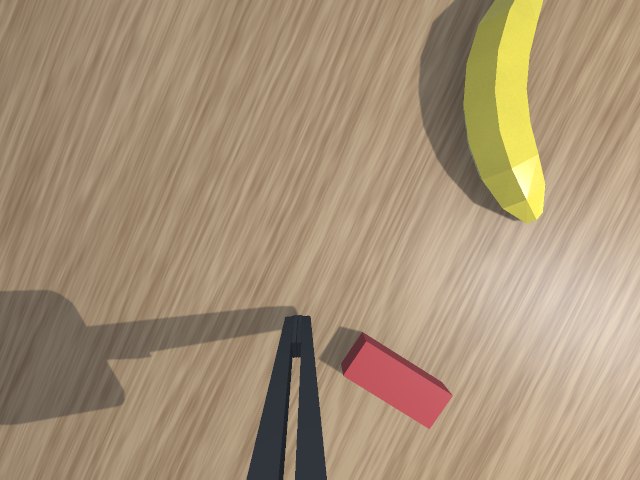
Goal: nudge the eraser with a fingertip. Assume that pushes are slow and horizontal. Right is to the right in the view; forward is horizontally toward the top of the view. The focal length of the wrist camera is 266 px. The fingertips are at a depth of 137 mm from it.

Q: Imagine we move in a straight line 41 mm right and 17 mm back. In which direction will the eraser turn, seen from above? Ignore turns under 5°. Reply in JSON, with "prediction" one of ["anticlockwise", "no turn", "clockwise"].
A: {"prediction": "clockwise"}
